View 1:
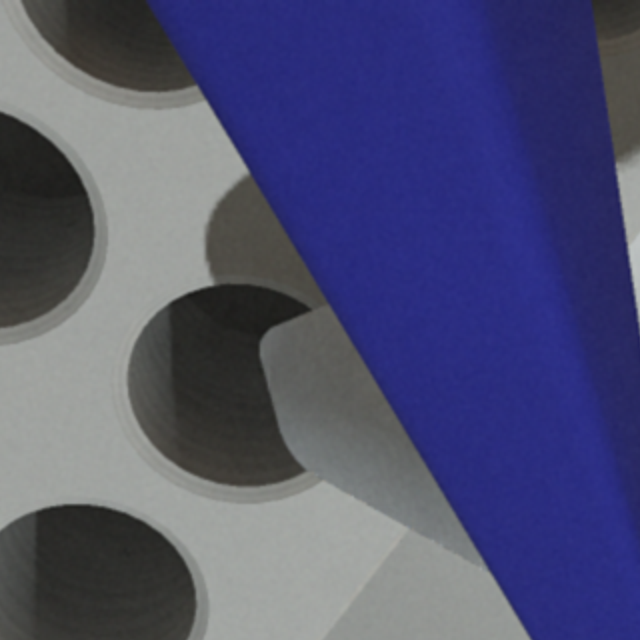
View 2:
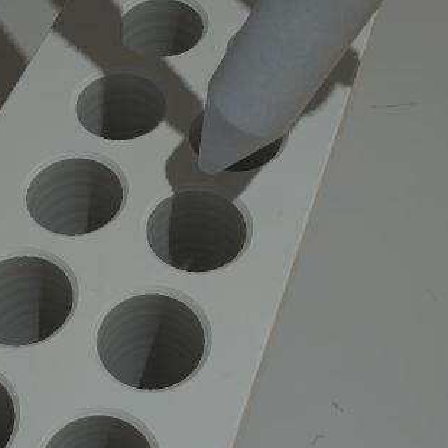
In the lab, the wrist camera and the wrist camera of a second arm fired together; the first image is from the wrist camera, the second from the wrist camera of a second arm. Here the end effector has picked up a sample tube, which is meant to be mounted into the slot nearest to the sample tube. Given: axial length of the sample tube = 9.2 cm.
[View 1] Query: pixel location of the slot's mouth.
(242, 392)
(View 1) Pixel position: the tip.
(281, 348)
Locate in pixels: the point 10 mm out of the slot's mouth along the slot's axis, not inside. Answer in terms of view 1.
(235, 436)
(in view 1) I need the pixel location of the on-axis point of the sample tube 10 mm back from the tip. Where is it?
(346, 379)
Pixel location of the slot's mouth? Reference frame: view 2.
(196, 226)
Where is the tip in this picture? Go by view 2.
(207, 167)
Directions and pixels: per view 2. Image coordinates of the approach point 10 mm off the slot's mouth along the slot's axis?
(198, 189)
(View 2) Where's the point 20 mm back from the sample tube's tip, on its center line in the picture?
(271, 71)
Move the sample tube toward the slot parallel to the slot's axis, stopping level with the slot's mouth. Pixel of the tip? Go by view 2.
(205, 194)
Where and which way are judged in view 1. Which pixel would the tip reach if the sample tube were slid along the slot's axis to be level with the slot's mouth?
(285, 318)
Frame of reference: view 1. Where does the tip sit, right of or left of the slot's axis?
right
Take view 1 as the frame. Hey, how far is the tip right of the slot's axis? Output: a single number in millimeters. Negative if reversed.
3
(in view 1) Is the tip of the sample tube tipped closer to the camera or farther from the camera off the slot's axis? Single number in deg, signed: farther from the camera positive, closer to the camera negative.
9.1
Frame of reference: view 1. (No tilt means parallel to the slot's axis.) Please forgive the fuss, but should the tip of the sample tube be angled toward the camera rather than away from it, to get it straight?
Yes
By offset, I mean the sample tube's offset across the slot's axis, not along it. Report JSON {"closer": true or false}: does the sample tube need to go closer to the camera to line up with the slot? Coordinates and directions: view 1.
{"closer": false}
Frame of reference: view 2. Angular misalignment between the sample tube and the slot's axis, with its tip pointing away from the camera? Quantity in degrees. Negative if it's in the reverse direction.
-14.4
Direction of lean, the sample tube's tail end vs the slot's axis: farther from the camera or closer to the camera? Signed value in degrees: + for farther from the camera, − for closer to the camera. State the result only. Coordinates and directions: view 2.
14.4
